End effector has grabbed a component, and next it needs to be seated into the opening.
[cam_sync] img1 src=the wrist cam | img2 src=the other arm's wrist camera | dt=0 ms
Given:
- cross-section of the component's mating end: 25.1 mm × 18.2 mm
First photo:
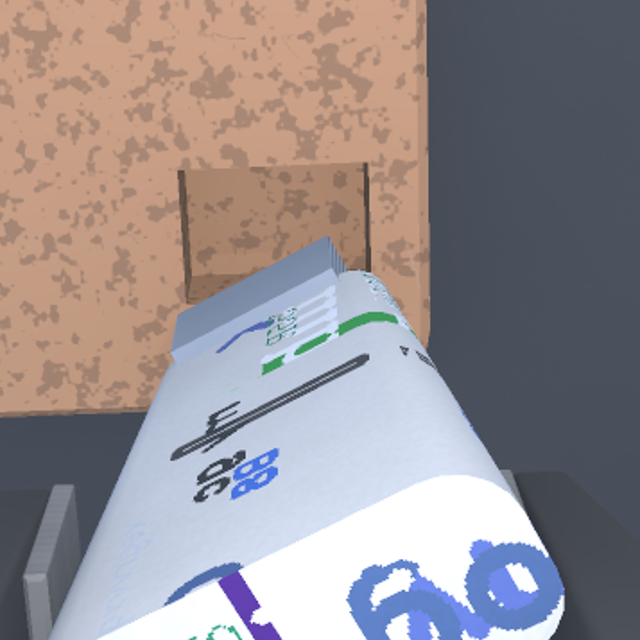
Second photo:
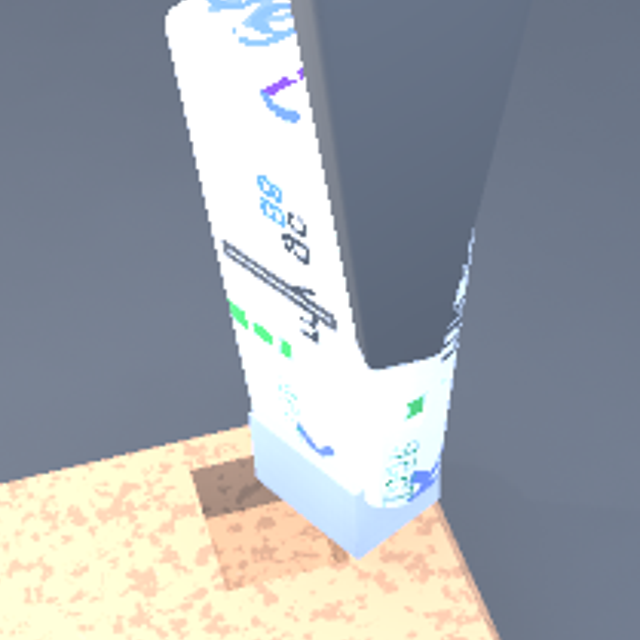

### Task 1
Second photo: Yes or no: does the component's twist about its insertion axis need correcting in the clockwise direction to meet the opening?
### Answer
Yes
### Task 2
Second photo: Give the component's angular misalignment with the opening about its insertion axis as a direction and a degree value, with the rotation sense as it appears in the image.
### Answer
anticlockwise 26.6 deg
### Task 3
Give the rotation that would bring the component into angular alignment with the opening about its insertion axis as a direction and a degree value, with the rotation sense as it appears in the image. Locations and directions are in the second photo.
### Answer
clockwise 26.6 deg
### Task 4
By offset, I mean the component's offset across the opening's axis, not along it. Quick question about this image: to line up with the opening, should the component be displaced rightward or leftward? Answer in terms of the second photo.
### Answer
It should be displaced leftward.
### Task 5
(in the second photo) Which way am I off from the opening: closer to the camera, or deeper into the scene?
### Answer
Deeper into the scene.
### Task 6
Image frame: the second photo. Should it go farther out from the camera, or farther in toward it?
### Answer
Farther in toward the camera, 3.2 mm.
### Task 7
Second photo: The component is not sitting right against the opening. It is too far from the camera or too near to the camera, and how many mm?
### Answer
Too far from the camera, by 3.2 mm.
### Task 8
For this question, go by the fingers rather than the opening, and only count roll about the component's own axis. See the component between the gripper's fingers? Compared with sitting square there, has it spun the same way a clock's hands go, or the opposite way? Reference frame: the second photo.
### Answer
It has spun the opposite way to a clock's hands, by 26.7°.
